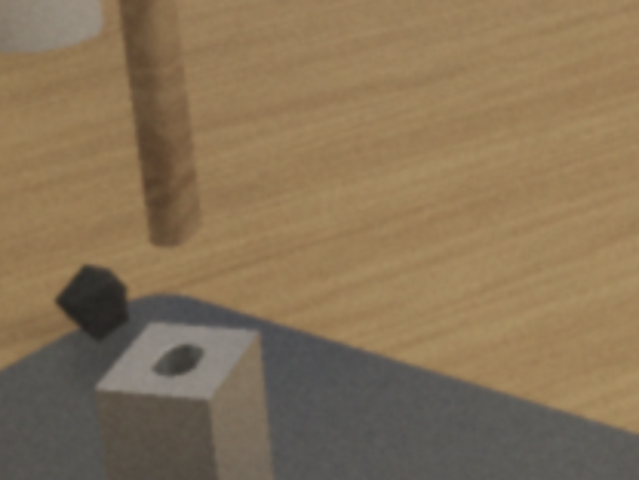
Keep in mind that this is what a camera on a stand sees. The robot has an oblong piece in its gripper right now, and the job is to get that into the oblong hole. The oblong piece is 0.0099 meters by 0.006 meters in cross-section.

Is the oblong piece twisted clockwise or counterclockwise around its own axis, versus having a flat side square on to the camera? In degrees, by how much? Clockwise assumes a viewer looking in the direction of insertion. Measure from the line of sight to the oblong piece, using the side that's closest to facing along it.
Clockwise, 26°
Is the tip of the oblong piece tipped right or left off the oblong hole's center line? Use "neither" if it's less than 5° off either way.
neither
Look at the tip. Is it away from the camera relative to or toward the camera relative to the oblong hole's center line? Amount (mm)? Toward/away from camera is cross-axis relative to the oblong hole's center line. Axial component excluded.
Toward, 6 mm
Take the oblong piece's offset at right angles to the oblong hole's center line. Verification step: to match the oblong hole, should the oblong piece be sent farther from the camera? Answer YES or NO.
YES
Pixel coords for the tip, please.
(176, 232)
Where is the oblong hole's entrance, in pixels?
(178, 359)
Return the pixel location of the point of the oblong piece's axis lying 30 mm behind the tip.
(151, 31)
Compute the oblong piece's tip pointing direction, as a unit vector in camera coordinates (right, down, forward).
[0.10, 0.91, 0.40]
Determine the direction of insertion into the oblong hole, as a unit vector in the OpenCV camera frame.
[0.09, 0.92, 0.38]
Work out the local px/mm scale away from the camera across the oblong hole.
3.0
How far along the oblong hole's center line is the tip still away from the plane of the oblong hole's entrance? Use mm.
23 mm
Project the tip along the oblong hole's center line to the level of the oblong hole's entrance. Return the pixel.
(192, 376)
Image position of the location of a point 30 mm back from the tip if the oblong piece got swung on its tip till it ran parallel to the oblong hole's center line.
(153, 30)
